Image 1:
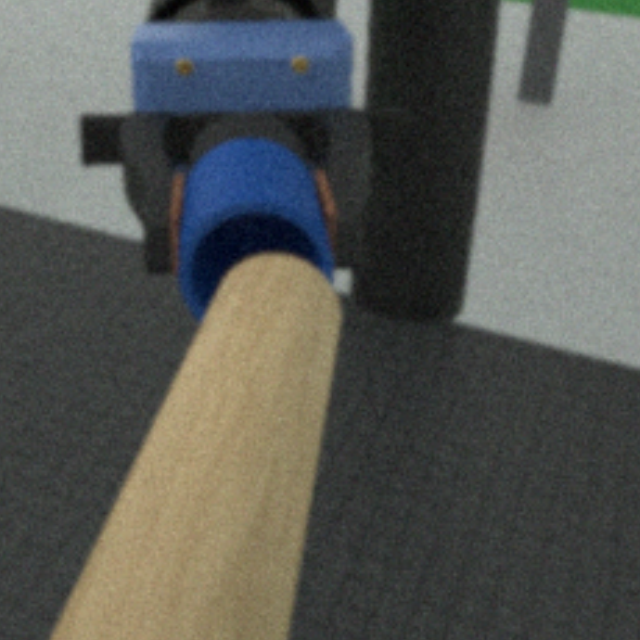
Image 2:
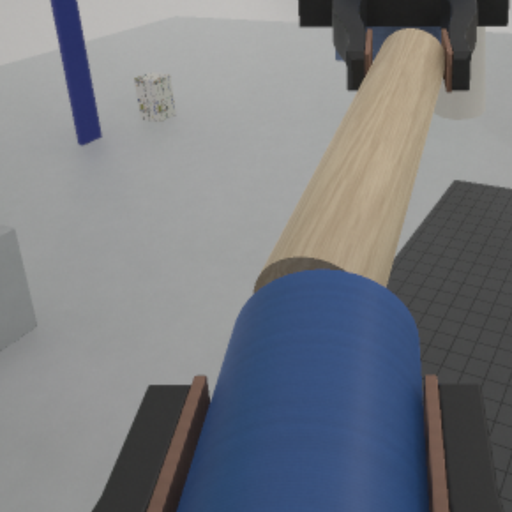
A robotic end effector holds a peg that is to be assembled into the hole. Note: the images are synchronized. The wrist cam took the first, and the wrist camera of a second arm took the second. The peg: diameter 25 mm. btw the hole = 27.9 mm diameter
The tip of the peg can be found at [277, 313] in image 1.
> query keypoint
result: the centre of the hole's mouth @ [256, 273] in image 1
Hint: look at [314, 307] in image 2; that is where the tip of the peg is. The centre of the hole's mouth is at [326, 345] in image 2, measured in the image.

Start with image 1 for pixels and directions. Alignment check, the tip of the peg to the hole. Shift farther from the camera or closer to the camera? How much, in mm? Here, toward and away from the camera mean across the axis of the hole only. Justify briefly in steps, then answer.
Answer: Image 1: tip at [277, 313], hole at [256, 273]
Image 2: tip at [314, 307], hole at [326, 345]
Let g be the gap along the axis, d the offset away from image 1's camera, and s the offset to the right in image 1
s ≈ 3.3 mm
In image 1 it looks 8.1 mm out along the axis: 0.43 g + 0.9 d - 0.02 s = 8.1
In image 2 it looks 6.4 mm out along the axis: 0.71 g - 0.7 d - 0.03 s = 6.4
Solving: g = 12.3 mm, d = 3.2 mm
Final answer: closer, 3.2 mm
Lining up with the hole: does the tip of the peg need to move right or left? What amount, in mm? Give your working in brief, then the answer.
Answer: Tip at [277, 313], hole at [256, 273]
Gap along the axis ≈ 12.2 mm
Pushed straight in, it lands at [273, 285]
Its miss has a component of 15.9 px right
Scale that way ≈ 4.78 px/mm
Offset = 15.9 / 4.78 = 3.3 mm
Final answer: left, 3.3 mm
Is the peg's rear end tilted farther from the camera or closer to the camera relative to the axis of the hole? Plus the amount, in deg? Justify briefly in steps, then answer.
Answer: Tip at [277, 313]
50 mm back along its center line: [232, 453]
If it were straight, that would be at [297, 472]
The difference has a component of 21.1 px closer to the camera
At about 5.69 px/mm, that's 21.1 / 5.69 = 3.7 mm
Its rear end leans asin(3.7 / 50) = 4° that way, so its tip points farther from the camera
Final answer: closer, 4 deg
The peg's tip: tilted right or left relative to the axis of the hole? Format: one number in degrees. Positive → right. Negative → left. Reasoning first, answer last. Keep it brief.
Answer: Tip at [277, 313]
50 mm back along its center line: [232, 453]
If it were straight, that would be at [297, 472]
The difference has a component of 62.6 px left
At about 6.69 px/mm, that's 62.6 / 6.69 = 9.4 mm
Its rear end leans asin(9.4 / 50) = 11° that way, so its tip points right
Final answer: 11
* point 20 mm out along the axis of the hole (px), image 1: [260, 319]
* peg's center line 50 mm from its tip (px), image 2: [370, 166]
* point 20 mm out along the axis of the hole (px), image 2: [335, 269]
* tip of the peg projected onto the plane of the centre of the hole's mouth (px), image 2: [306, 358]
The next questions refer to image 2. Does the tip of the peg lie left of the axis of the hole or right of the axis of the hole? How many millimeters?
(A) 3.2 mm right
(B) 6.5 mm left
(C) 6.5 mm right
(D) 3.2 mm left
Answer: D
